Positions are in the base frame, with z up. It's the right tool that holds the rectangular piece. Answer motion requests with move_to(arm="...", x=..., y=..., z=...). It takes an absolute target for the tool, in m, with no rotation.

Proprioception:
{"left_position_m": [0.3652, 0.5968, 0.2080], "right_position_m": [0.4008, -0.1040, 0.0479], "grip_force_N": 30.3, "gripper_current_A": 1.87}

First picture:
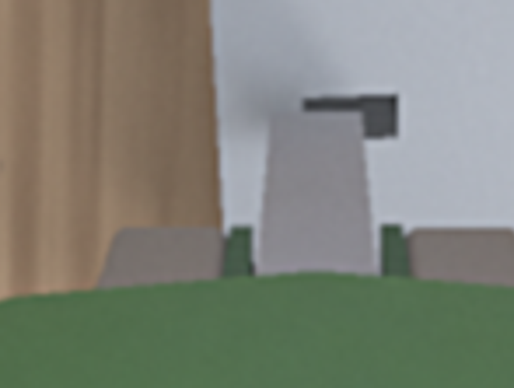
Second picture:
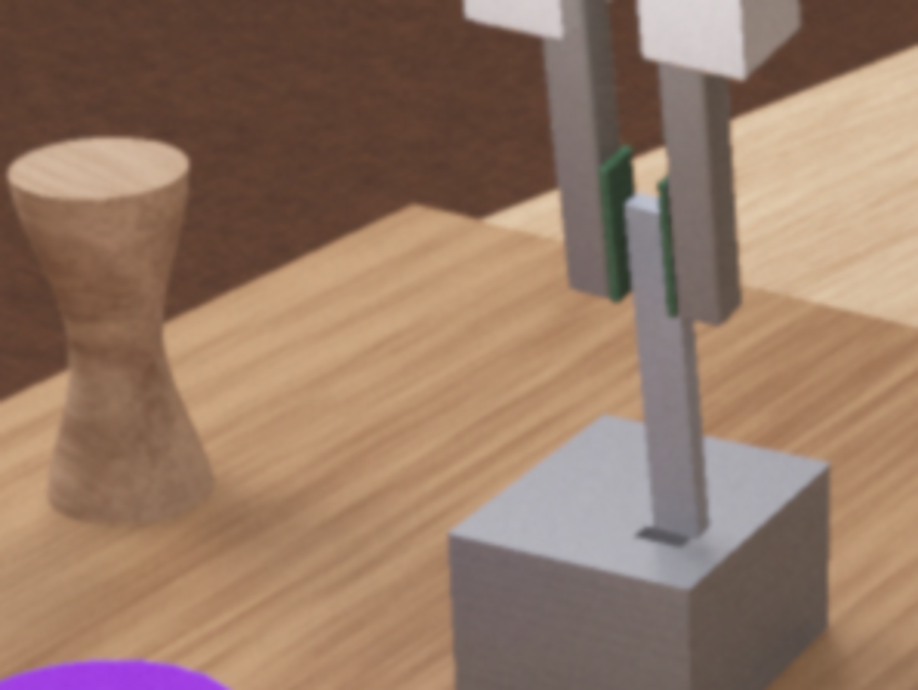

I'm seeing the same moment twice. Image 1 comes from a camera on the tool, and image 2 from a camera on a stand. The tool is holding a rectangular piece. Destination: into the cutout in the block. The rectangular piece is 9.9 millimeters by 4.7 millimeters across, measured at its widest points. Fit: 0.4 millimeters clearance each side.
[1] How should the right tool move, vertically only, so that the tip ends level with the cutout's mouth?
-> move_to(arm="right", x=0.4008, y=-0.1040, z=0.0450)
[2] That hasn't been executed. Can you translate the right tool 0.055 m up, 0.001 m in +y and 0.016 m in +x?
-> move_to(arm="right", x=0.4168, y=-0.1030, z=0.1029)
